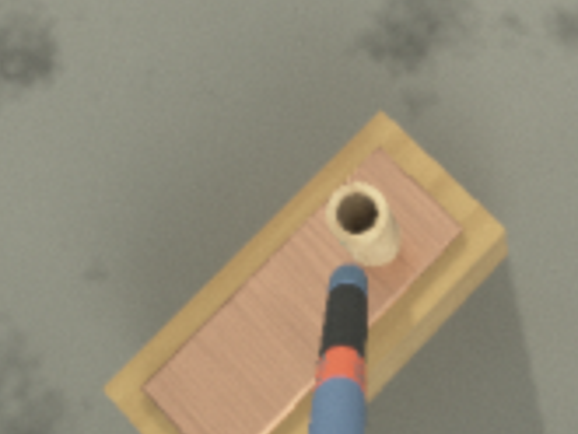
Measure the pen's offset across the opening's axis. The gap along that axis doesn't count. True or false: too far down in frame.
True
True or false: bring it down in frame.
False
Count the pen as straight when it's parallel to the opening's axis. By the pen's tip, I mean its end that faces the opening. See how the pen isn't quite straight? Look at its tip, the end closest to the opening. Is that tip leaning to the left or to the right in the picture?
Left
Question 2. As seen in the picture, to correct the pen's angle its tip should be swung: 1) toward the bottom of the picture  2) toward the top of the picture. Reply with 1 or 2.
1
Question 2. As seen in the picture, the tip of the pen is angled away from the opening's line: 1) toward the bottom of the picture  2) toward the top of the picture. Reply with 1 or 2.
2
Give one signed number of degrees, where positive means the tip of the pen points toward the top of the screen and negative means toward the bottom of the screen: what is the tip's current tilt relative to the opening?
21.1
